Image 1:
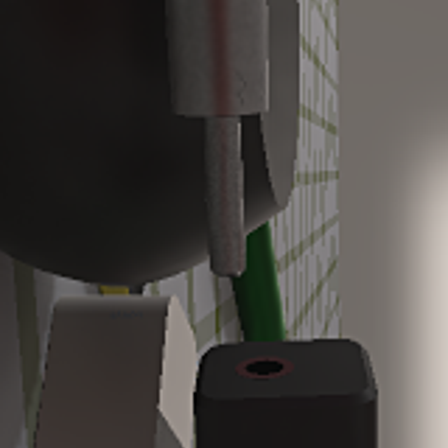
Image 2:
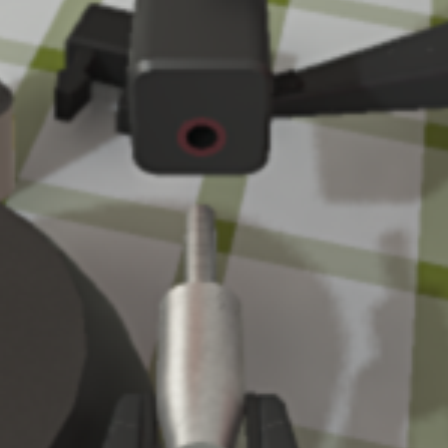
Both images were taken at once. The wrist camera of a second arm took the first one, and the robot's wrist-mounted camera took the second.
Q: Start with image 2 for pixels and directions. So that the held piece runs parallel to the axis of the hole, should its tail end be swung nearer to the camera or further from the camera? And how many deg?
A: further, 1°
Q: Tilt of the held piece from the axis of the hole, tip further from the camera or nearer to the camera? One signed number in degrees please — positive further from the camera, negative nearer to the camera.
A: +1
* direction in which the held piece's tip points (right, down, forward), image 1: [0.02, 0.92, 0.39]
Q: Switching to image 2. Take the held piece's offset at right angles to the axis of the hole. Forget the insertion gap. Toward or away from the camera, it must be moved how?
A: Toward the camera
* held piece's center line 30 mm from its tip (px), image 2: (200, 388)
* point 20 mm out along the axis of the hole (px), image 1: (256, 198)
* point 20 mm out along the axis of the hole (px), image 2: (201, 237)
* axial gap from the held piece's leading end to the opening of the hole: 11.5 mm
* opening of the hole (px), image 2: (201, 137)
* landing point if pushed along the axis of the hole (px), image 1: (233, 368)
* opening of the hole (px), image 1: (264, 367)
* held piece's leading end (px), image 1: (227, 273)
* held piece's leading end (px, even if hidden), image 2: (200, 212)
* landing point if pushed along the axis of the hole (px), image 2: (201, 156)
